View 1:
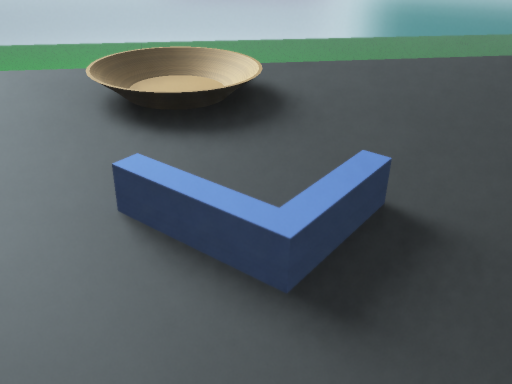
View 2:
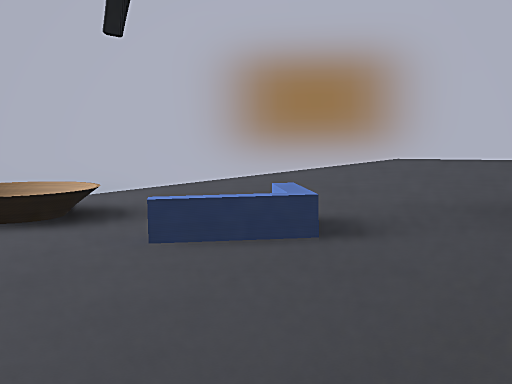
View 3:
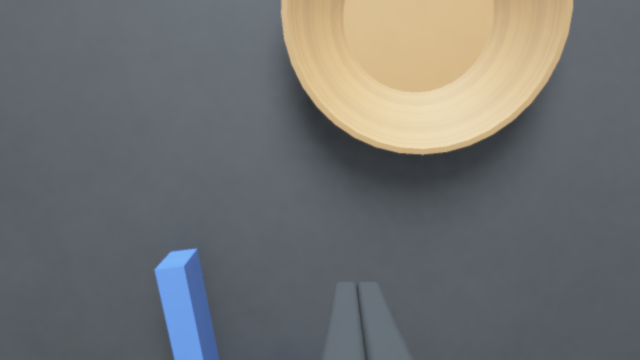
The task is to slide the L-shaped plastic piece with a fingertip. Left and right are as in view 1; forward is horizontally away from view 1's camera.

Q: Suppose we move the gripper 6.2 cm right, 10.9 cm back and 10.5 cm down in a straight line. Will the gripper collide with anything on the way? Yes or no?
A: No
